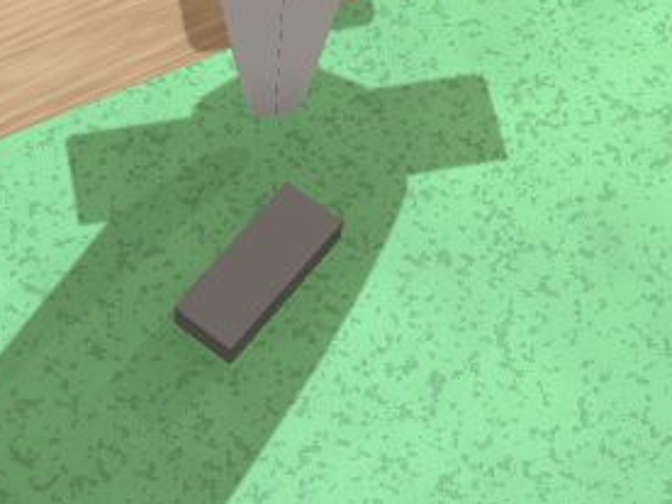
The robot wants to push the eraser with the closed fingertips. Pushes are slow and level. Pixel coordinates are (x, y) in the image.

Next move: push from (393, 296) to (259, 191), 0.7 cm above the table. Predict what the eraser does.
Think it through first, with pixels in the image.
In the image, it goes mostly left.
The center of mass is at (258, 271).
The push's line passes above the center of mass.
Pushing left, above the center of mass, turns it counterclockwise.
Answer: It slides, and turns counterclockwise by about 50° (seen from above).
